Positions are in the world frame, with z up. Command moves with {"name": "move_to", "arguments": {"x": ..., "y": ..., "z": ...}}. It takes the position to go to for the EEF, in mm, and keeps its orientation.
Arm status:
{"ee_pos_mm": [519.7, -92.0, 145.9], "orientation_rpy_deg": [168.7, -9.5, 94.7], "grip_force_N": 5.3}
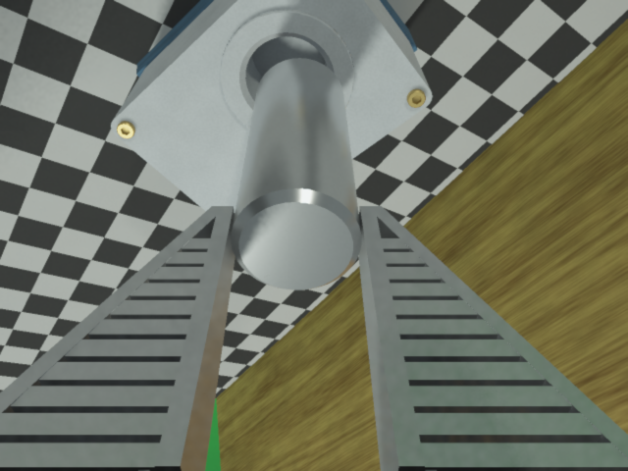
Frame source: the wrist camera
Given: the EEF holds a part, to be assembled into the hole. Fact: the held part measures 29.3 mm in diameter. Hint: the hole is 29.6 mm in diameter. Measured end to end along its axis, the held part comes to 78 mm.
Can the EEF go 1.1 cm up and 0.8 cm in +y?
{"name": "move_to", "arguments": {"x": 519.7, "y": -84.0, "z": 156.9}}

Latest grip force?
5.3 N
